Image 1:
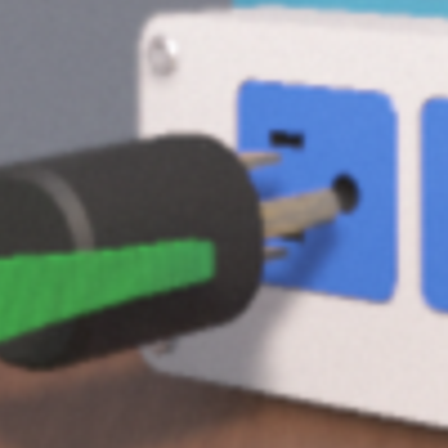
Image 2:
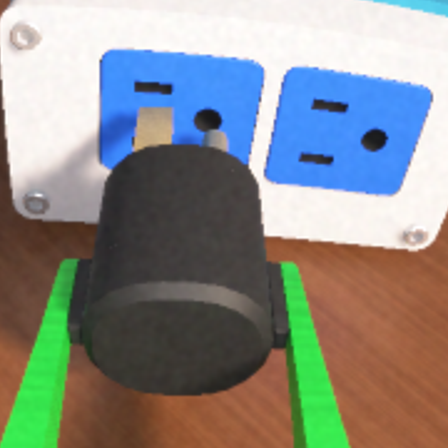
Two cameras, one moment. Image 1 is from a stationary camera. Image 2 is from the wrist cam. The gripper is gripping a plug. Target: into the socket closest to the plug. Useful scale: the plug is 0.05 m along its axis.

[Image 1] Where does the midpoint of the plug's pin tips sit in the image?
[297, 204]
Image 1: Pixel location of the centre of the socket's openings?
[313, 189]
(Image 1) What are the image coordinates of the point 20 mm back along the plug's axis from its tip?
[191, 228]
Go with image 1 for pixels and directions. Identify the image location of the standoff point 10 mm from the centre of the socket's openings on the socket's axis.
[263, 197]
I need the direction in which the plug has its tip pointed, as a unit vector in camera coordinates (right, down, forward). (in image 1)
[0.65, 0.02, 0.76]
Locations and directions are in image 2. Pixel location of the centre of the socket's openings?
[177, 118]
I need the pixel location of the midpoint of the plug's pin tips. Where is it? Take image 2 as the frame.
[183, 137]
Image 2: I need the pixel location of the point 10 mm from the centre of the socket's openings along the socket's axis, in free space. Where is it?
[177, 145]
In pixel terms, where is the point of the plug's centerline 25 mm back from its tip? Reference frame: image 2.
[181, 226]
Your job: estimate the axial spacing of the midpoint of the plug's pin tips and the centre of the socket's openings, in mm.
4.6
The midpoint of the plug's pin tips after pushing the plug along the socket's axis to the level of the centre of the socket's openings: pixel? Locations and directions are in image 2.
[183, 125]
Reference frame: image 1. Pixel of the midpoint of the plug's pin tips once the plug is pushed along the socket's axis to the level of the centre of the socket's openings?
[320, 201]
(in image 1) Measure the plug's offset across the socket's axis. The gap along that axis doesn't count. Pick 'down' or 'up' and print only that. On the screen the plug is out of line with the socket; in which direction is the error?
down
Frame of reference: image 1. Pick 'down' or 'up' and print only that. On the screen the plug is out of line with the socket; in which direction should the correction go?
up
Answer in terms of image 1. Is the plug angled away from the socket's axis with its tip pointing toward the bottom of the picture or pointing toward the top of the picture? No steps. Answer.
Up
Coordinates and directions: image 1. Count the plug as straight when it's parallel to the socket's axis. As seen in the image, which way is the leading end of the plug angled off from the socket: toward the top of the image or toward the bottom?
top
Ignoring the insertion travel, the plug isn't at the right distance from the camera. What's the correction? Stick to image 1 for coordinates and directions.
Move it farther from the camera.
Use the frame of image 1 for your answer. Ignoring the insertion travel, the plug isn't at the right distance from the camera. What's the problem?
It's too close to the camera.
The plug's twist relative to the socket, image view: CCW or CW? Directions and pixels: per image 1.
CCW
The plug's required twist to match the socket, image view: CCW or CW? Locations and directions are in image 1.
CW
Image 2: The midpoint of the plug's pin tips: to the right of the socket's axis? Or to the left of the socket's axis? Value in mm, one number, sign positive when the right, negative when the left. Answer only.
1.2
